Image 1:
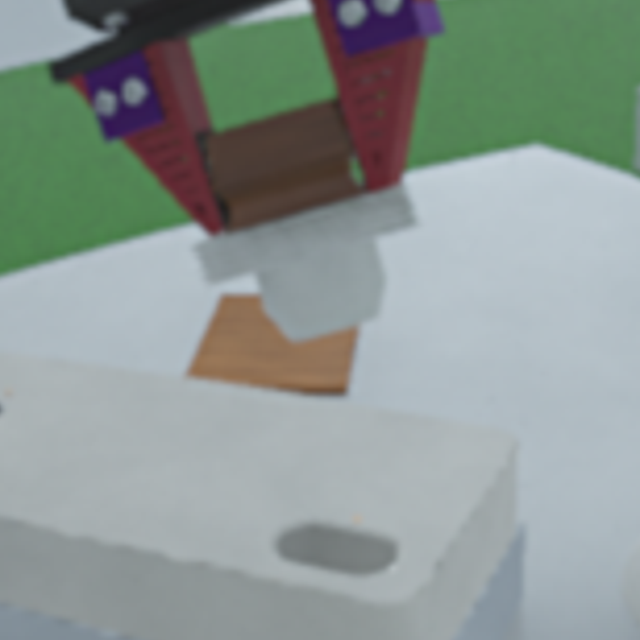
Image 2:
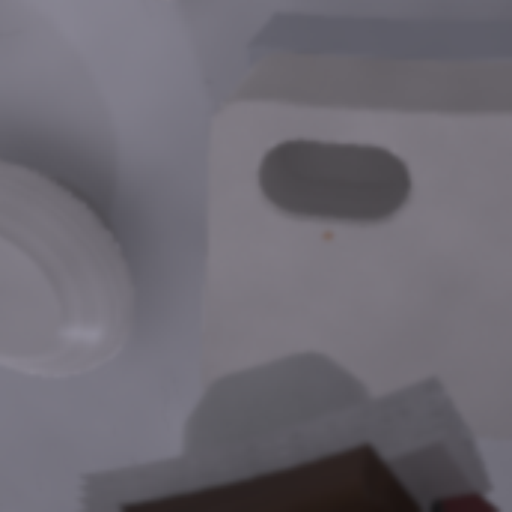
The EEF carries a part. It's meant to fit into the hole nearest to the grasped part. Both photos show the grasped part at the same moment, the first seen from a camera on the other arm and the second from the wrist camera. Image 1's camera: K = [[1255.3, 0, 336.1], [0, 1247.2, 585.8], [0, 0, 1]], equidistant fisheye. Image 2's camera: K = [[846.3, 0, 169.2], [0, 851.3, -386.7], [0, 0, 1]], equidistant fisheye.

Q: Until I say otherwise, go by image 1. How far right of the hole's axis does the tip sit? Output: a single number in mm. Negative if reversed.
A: 2.9
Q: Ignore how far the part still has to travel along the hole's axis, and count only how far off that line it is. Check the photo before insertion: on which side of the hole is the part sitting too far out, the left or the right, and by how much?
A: The right, 2.9 mm
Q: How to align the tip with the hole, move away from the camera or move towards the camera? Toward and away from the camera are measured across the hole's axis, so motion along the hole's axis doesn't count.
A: towards
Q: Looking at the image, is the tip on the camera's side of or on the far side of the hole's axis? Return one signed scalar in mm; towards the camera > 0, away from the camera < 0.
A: -9.3
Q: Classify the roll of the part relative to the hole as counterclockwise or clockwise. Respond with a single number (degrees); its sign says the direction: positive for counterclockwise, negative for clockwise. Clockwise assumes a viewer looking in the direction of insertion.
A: 25
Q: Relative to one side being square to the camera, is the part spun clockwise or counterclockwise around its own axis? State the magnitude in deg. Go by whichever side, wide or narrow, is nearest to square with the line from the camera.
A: clockwise, 4°
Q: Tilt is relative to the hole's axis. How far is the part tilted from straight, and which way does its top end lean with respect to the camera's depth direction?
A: 16 degrees, top end away from the camera
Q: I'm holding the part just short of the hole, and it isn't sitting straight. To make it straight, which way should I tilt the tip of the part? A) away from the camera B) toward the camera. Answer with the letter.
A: A
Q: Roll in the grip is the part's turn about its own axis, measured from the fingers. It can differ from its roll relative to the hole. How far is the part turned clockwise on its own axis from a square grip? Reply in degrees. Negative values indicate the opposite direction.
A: -25
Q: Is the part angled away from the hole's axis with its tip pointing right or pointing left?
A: right
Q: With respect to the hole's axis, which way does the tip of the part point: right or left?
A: right
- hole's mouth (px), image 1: (335, 546)
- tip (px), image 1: (336, 327)
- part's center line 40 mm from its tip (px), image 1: (283, 150)
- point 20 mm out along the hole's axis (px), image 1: (331, 471)
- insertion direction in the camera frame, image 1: [0.05, 0.81, 0.58]
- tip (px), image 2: (272, 384)
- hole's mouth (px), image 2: (332, 183)
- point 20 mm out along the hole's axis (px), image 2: (311, 234)
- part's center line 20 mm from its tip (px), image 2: (283, 489)
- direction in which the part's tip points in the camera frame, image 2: [0.02, 0.02, 1.00]
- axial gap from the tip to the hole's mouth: 50.4 mm
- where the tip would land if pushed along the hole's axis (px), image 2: (336, 225)
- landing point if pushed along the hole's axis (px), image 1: (346, 523)
